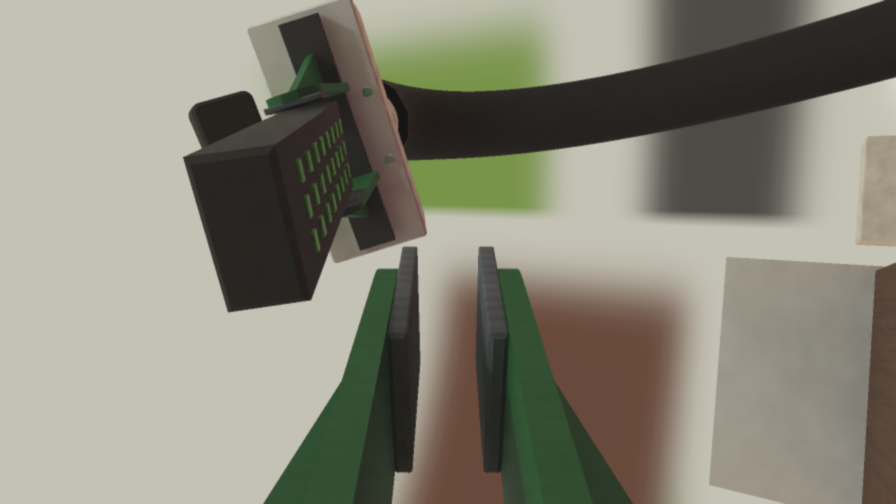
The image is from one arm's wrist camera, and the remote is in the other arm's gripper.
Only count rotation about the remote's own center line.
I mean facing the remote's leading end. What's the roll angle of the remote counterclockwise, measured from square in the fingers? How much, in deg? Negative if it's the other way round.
-9
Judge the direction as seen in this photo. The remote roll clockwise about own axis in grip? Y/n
yes
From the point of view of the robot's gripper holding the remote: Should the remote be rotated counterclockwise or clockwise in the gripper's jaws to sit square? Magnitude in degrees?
9° clockwise
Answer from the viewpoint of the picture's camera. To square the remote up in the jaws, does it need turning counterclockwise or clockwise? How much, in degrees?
9° counterclockwise
